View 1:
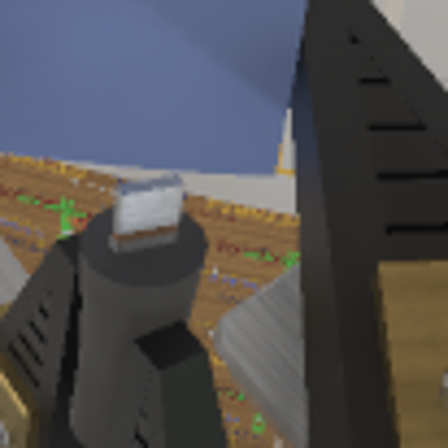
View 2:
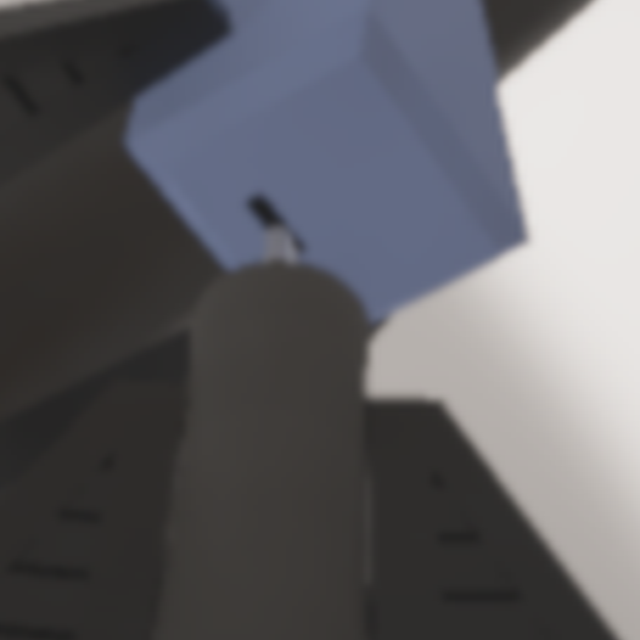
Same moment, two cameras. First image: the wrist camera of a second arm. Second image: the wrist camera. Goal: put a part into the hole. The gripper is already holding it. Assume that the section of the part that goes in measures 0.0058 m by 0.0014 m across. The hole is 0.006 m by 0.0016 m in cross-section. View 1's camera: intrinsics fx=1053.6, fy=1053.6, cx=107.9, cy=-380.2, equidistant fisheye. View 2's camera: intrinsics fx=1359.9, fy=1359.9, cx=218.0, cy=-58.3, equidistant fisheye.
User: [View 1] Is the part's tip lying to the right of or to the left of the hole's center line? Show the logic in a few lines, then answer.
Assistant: Leading end at [150, 184], hole at [135, 133]
Gap along the axis ≈ 7.8 mm
Pushed straight in, it lands at [157, 117]
Its miss has a component of 21.1 px right
Scale that way ≈ 12.76 px/mm
Offset = 21.1 / 12.76 = 1.7 mm
Answer: right

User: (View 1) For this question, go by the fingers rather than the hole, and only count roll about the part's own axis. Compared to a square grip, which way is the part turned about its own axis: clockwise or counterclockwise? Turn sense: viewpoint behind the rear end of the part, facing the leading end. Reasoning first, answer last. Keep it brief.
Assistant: Across its leading end, its midline runs from [117, 190] to [183, 178]
Square in the fingers, that would run from [120, 196] to [179, 173]
So it's rolled about 14° counterclockwise
Answer: counterclockwise

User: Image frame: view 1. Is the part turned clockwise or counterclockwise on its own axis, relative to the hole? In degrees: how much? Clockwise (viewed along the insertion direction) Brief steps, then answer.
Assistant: Across its leading end, its midline runs from [117, 190] to [183, 178]
Matched to the hole, that would run from [115, 181] to [185, 187]
So it's rolled about 22° clockwise
Answer: clockwise, 22°

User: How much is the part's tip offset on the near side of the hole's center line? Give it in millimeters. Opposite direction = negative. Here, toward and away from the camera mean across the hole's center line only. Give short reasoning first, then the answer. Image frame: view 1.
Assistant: View 1: leading end at [150, 184], hole at [135, 133]
View 2: leading end at [285, 261], hole at [275, 226]
Let g be the gap along the axis, d the offset away from view 1's camera, and s the offset to the right in view 1
s ≈ 1.7 mm
In view 1 it looks 4.4 mm out along the axis: 0.75 g - 0.66 d + 0.01 s = 4.4
In view 2 it looks 0.8 mm across the axis (right is positive): 0.8 d - 0.6 s = 0.8
Solving: g = 7.8 mm, d = 2.3 mm
Answer: -2.3
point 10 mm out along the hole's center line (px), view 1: [127, 219]
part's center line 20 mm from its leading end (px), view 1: [134, 326]
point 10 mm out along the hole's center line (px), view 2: [269, 313]
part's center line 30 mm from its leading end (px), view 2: [262, 623]
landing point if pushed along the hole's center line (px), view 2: [289, 195]

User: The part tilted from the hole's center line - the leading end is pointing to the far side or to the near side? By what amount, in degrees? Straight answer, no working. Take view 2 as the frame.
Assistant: 0°
